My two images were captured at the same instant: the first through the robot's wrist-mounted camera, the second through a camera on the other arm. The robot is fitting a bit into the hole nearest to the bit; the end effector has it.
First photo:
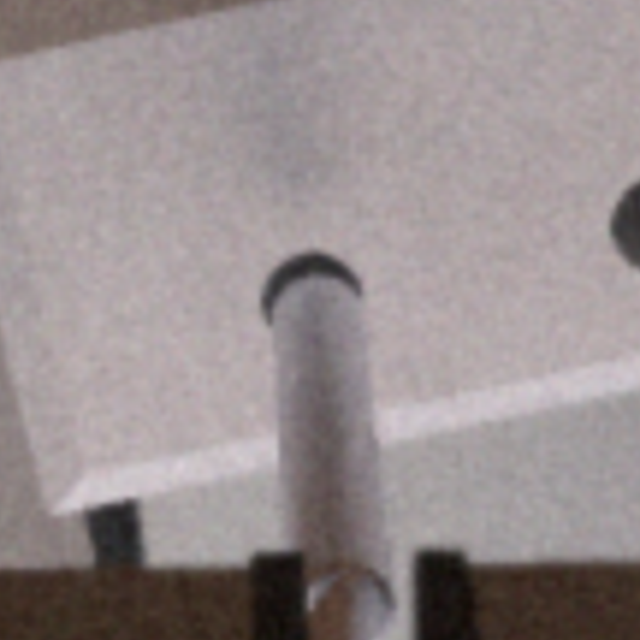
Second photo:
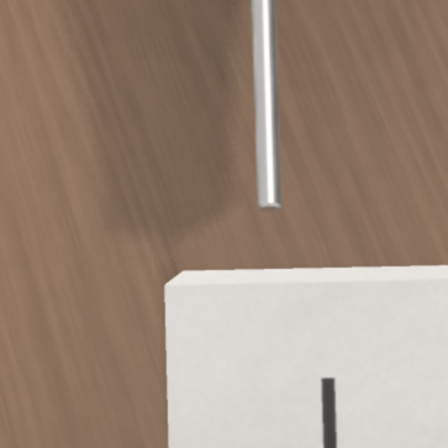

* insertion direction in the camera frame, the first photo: [0.00, -0.37, 0.93]
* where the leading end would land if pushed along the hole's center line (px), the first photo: (311, 236)
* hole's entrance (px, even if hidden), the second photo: (267, 277)
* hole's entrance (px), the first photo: (313, 301)
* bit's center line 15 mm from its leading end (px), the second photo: (266, 92)
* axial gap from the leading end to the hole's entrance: 9.3 mm
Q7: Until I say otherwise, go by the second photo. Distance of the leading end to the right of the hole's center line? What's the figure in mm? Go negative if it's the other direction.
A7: 0.5
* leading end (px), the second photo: (269, 208)
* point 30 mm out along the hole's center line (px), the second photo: (260, 39)
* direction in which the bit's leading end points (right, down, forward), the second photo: [0.03, 1.00, -0.02]
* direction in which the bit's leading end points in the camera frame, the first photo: [0.00, -0.37, 0.93]
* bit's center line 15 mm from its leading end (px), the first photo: (329, 467)
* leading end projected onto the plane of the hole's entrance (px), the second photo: (271, 281)
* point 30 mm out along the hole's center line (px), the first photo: (336, 607)
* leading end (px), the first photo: (317, 316)
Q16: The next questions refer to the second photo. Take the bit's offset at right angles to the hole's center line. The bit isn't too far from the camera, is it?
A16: Yes, it is.
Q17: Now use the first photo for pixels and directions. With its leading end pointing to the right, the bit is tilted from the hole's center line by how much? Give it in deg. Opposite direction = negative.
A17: 0
